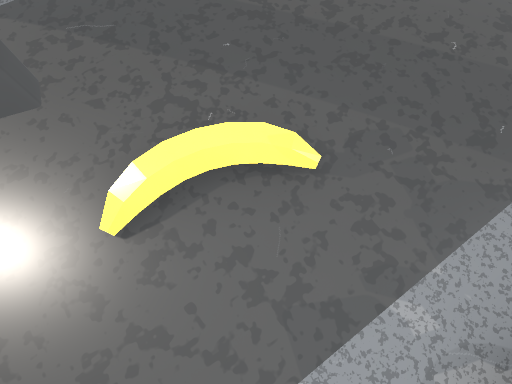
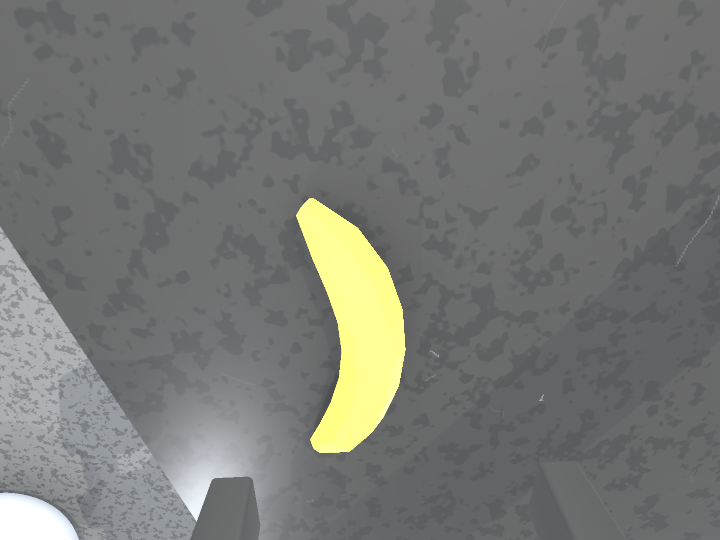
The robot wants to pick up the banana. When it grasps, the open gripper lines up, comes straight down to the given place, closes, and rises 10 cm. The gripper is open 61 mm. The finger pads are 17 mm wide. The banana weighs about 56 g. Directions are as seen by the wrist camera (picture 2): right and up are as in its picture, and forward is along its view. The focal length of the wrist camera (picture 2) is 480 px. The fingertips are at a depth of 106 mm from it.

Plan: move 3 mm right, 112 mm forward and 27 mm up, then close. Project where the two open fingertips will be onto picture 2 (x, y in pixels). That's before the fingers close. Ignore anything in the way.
(317, 322) and (451, 317)

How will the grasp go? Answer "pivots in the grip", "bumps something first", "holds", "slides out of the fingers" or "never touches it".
holds
